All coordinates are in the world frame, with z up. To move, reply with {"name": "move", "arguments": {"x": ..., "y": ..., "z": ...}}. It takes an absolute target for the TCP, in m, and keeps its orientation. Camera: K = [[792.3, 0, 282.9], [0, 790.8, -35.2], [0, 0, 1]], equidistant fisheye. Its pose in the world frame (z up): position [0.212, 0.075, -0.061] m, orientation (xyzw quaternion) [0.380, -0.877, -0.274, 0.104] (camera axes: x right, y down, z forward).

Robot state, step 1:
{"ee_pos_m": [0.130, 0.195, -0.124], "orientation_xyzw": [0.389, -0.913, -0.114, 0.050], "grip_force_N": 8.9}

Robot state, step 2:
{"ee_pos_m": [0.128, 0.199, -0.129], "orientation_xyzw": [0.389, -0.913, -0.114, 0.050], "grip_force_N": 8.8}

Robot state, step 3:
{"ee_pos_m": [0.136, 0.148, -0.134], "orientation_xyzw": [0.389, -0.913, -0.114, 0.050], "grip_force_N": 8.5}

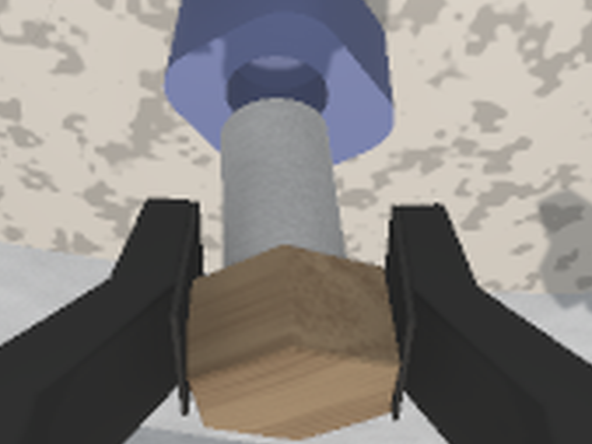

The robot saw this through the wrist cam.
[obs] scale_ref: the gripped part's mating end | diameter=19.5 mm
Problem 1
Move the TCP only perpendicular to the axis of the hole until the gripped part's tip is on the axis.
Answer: {"name": "move", "arguments": {"x": 0.136, "y": 0.148, "z": -0.134}}
